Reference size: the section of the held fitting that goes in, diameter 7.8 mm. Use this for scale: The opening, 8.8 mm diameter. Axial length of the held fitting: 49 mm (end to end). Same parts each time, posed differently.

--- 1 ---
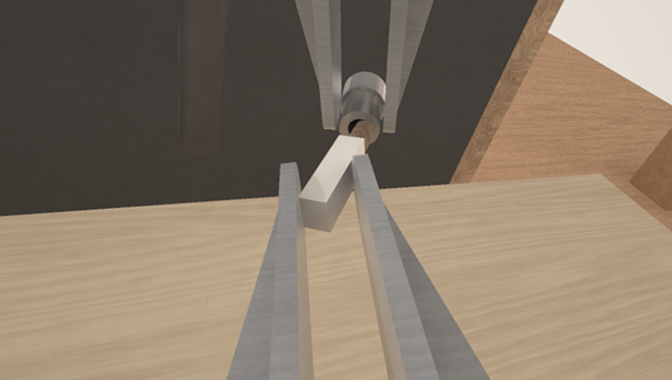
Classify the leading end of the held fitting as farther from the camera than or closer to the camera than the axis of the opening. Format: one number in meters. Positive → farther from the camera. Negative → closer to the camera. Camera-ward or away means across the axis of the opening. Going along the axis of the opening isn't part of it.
-0.0010

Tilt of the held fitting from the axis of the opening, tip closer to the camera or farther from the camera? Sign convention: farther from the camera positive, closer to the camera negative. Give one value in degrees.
-3.3
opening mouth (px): (359, 129)

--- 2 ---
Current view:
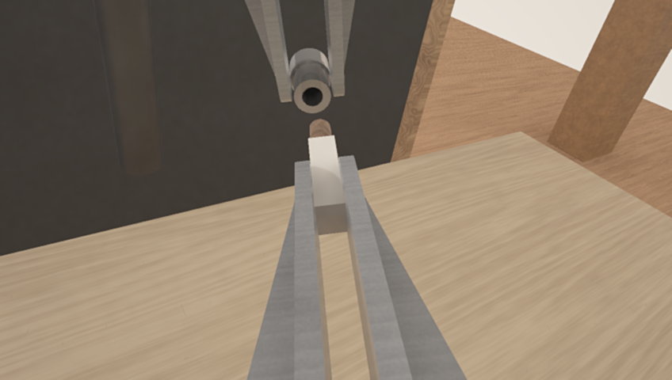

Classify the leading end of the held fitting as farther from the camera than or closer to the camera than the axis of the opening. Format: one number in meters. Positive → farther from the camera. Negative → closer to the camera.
0.0007

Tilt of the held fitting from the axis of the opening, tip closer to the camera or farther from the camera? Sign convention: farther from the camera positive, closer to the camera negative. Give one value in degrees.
-2.9
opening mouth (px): (312, 96)

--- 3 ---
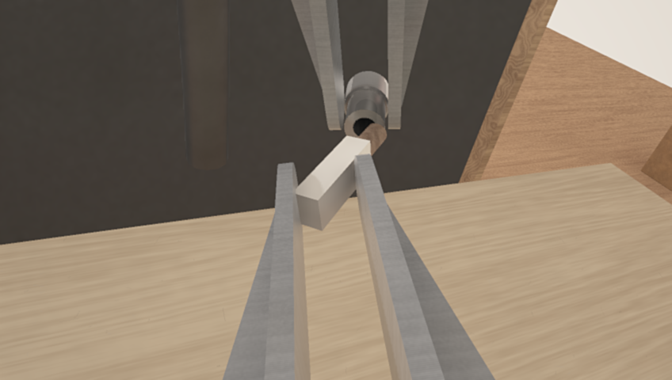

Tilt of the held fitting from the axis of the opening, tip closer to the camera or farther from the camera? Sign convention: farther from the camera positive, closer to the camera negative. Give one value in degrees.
-2.6
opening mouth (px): (364, 127)

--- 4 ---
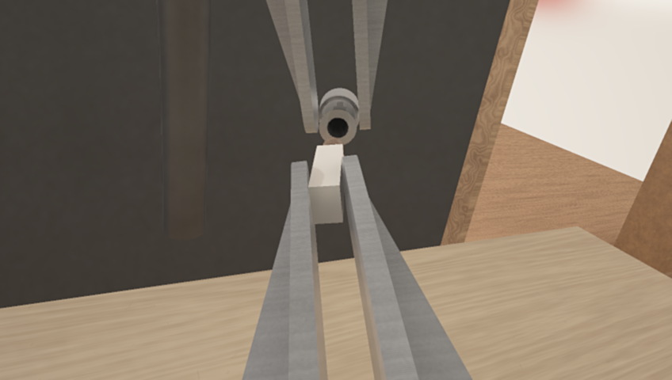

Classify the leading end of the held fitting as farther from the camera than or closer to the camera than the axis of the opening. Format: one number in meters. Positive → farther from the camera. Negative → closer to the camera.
0.0035

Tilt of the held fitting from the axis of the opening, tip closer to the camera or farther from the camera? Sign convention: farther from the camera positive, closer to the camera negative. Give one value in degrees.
0.3
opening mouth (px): (337, 127)

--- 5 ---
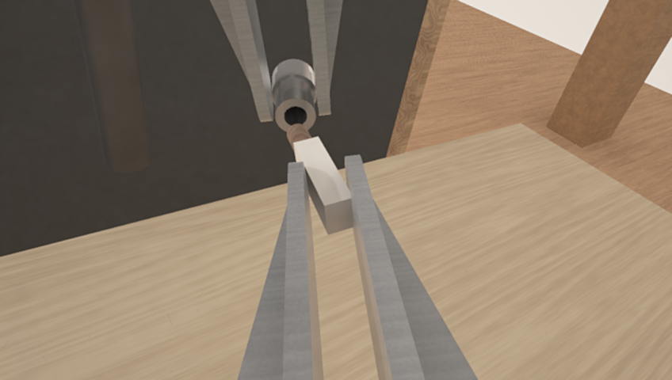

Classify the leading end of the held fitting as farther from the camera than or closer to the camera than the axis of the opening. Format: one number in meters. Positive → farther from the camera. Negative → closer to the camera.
0.0034

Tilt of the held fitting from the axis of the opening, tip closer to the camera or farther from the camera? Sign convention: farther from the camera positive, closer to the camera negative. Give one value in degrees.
1.3
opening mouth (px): (295, 116)

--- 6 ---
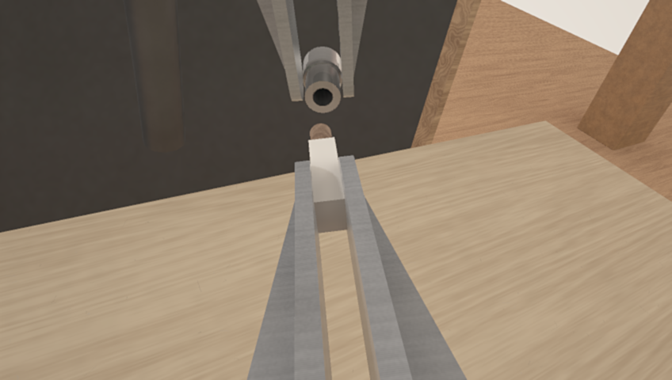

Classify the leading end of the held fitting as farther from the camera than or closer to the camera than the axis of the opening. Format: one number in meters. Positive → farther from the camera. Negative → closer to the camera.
-0.0015

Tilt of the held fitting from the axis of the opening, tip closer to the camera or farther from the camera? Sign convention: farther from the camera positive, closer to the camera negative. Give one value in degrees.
4.0
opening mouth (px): (322, 97)

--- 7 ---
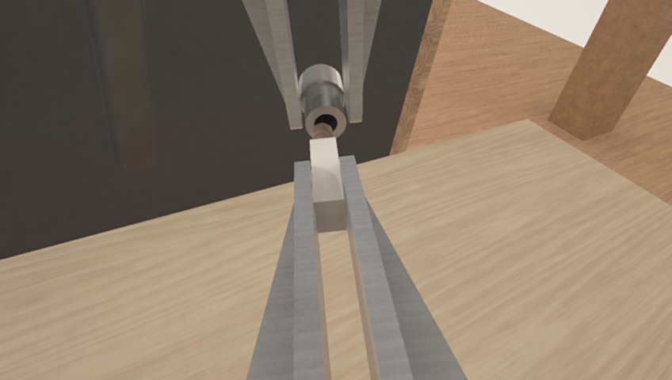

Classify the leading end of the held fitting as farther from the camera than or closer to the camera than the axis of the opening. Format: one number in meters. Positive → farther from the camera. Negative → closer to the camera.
0.0030

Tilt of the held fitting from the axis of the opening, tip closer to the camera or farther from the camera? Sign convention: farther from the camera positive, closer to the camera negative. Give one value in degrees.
4.0
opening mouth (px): (325, 123)

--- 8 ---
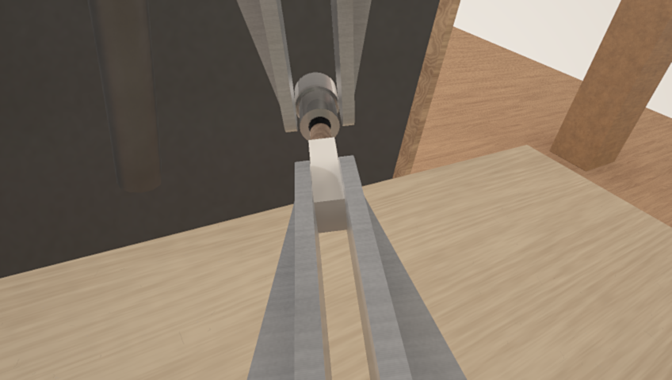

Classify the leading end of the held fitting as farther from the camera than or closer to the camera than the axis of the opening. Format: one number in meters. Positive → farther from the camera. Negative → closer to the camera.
0.0000

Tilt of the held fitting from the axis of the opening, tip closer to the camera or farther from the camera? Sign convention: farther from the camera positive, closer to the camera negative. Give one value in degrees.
0.0
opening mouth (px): (319, 126)
